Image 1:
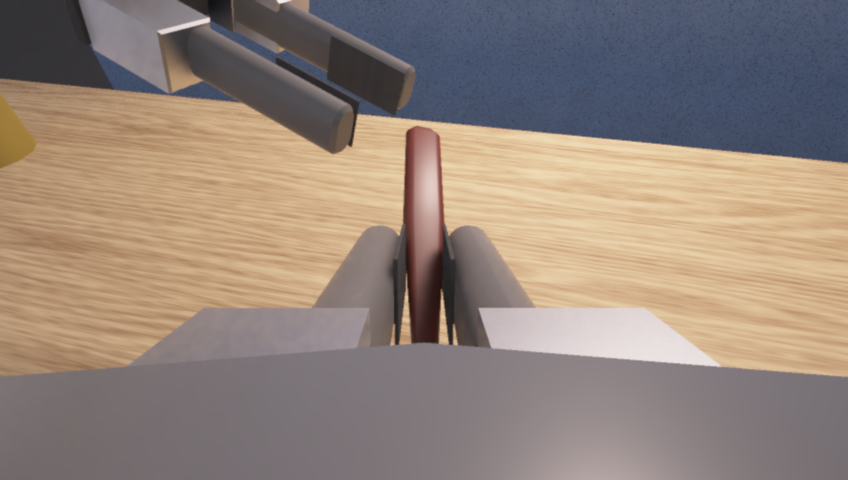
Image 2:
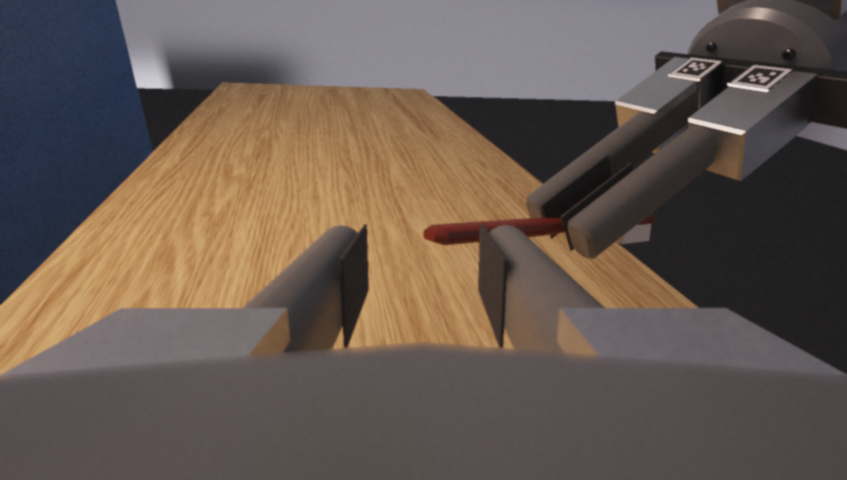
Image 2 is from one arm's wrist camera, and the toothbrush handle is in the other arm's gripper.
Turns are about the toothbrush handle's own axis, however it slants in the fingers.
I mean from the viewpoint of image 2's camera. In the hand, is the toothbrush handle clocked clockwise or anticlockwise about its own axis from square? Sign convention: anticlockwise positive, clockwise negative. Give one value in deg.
15

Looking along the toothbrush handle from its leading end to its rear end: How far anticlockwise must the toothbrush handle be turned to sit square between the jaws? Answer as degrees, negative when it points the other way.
-15

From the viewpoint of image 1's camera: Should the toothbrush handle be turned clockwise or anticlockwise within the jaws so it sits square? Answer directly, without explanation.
Anticlockwise

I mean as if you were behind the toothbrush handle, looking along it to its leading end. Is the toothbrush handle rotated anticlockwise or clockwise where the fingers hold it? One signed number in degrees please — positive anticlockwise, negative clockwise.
-15

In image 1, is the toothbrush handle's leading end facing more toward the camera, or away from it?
Away
